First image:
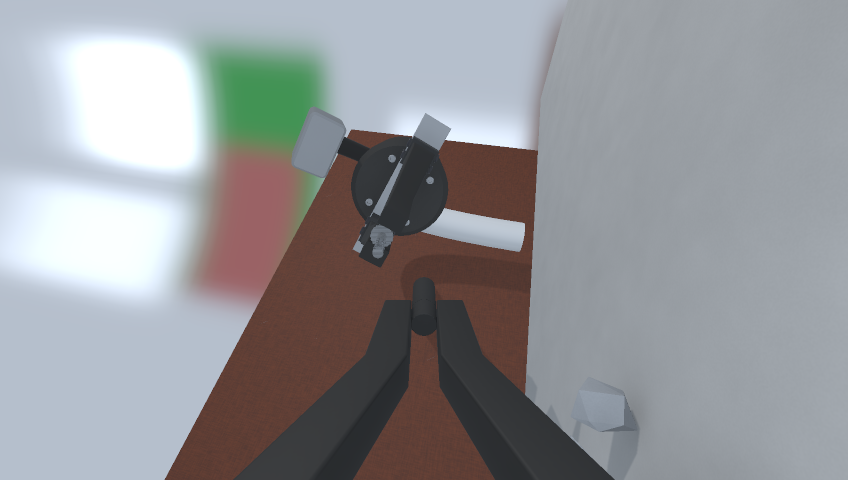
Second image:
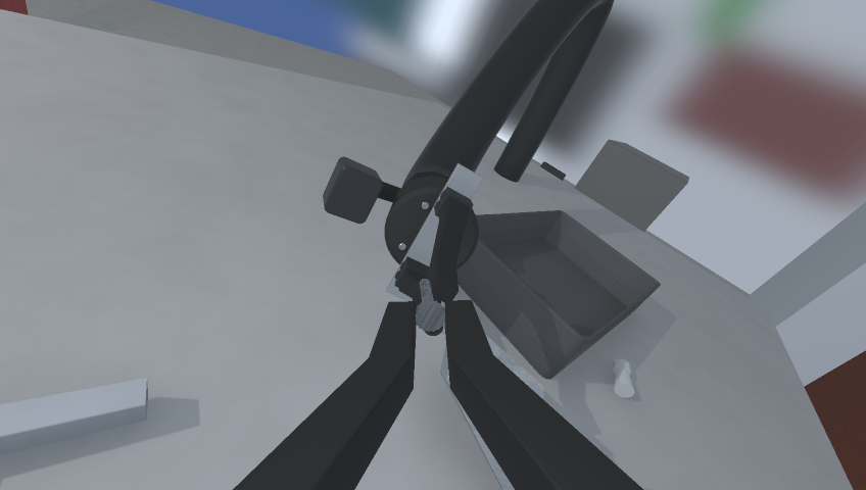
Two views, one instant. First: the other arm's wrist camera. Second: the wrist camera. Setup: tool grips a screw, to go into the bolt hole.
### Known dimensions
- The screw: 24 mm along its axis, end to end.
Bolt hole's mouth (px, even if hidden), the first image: (424, 286)
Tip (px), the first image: (377, 253)
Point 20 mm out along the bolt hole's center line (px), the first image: (424, 263)
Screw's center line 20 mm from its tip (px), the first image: (381, 237)
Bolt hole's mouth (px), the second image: (433, 328)
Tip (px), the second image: (424, 283)
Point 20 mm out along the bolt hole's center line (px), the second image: (434, 363)
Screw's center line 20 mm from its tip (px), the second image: (429, 311)
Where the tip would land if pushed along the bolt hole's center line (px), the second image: (424, 282)
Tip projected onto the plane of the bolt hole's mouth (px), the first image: (377, 254)
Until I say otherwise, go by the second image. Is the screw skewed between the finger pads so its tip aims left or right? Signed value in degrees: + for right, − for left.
-5
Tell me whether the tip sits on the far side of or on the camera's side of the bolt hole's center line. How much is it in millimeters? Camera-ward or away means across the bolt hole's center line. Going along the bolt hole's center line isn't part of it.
Camera's side, 20.4 mm
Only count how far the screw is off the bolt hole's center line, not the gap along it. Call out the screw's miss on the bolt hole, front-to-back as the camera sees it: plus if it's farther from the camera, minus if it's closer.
-20.4 mm
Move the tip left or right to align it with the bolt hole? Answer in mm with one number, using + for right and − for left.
+3.0
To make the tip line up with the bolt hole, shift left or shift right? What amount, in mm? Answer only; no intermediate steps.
Right, 3.0 mm
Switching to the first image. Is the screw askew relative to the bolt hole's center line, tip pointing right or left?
Right
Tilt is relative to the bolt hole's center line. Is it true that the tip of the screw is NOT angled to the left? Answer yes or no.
yes
